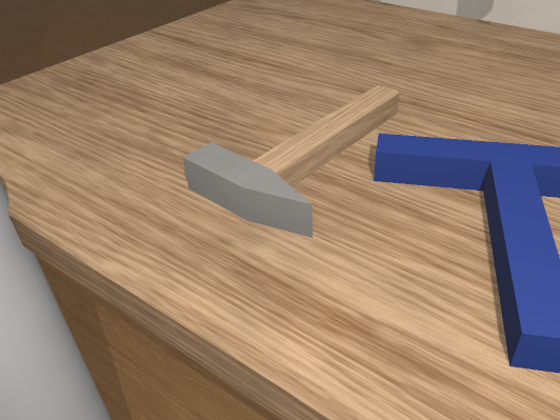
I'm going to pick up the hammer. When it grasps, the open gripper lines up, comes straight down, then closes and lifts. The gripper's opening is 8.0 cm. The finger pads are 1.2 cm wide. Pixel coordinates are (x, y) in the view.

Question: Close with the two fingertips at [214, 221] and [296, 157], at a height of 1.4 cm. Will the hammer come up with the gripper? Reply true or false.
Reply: false
